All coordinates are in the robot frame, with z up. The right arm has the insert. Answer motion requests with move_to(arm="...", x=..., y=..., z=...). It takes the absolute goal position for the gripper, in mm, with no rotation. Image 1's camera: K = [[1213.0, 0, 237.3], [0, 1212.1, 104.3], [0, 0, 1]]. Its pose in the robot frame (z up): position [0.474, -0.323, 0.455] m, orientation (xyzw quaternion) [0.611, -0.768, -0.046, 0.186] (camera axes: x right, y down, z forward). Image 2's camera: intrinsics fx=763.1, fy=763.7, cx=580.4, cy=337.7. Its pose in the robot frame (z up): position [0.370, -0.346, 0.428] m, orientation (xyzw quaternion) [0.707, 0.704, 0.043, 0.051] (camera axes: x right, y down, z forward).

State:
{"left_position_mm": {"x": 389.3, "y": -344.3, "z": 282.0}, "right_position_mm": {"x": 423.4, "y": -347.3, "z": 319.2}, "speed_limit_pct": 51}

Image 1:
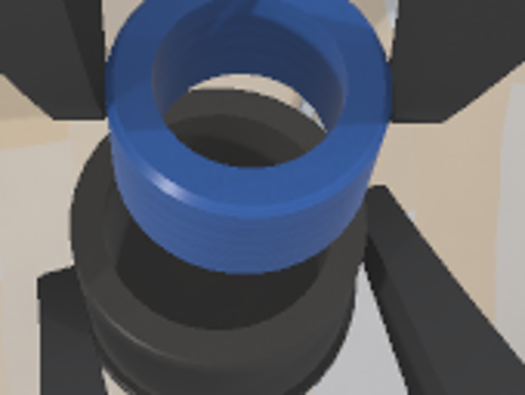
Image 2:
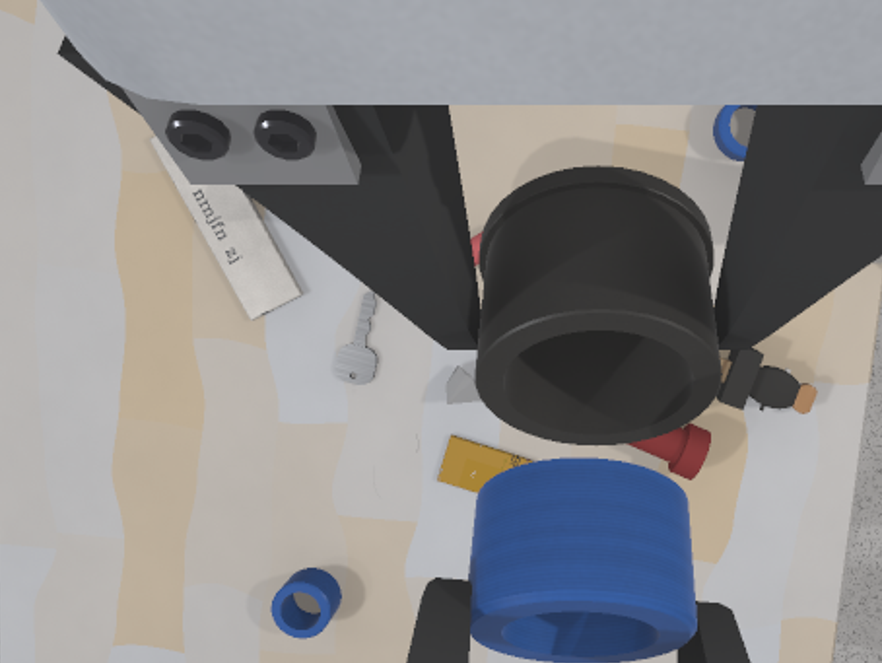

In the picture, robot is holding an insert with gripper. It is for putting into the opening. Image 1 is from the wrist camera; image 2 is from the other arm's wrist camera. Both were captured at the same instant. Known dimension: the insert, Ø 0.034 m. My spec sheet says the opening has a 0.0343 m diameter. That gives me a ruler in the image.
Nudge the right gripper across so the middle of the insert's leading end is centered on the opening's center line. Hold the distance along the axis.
move_to(arm="right", x=423.8, y=-344.4, z=318.7)
